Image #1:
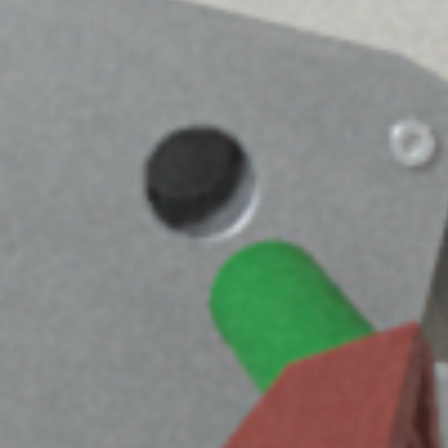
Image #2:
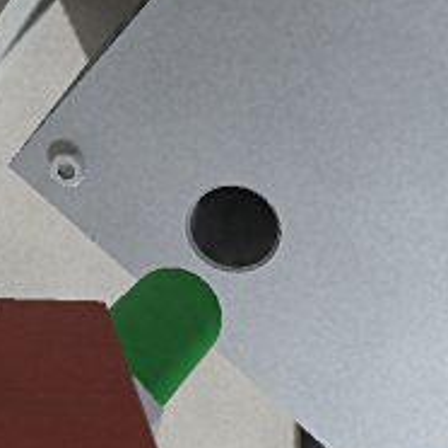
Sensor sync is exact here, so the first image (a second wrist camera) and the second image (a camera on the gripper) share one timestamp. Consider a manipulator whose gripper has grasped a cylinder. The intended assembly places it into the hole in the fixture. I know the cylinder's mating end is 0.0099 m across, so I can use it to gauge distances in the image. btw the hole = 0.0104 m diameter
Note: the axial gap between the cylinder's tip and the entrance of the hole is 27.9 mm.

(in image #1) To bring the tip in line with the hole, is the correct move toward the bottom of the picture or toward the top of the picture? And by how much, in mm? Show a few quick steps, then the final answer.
Tip at [268, 297], hole at [200, 184]
Gap along the axis ≈ 27.9 mm
Pushed straight in, it lands at [226, 224]
Its miss has a component of 41.4 px toward the bottom of the picture
Scale that way ≈ 10.47 px/mm
Offset = 41.4 / 10.47 = 4.0 mm
Final answer: 4.0 mm up
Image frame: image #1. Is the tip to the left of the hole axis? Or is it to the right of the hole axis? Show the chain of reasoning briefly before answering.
Tip at [268, 297], hole at [200, 184]
Gap along the axis ≈ 27.9 mm
Pushed straight in, it lands at [226, 224]
Its miss has a component of 23.0 px to the right
Scale that way ≈ 10.51 px/mm
Offset = 23.0 / 10.51 = 2.2 mm
Final answer: right
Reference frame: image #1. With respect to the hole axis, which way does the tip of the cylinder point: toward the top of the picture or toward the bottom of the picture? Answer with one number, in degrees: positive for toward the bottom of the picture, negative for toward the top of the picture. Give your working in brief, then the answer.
Tip at [268, 297]
10 mm back along its center line: [306, 347]
If it were straight, that would be at [287, 331]
The difference has a component of 17.9 px toward the bottom of the picture
At about 12.67 px/mm, that's 17.9 / 12.67 = 1.4 mm
Its rear end leans asin(1.4 / 10) = 8° that way, so its tip points toward the top of the picture
Final answer: -8
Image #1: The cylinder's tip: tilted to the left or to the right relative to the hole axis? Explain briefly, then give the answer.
Tip at [268, 297]
10 mm back along its center line: [306, 347]
If it were straight, that would be at [287, 331]
The difference has a component of 18.6 px to the right
At about 13.01 px/mm, that's 18.6 / 13.01 = 1.4 mm
Its rear end leans asin(1.4 / 10) = 8° that way, so its tip points to the left
Final answer: left
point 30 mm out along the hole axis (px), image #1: [242, 257]
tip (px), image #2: [174, 315]
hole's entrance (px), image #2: [232, 229]
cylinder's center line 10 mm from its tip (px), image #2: [142, 349]
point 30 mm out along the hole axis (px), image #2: [171, 365]
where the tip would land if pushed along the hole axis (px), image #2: [231, 193]
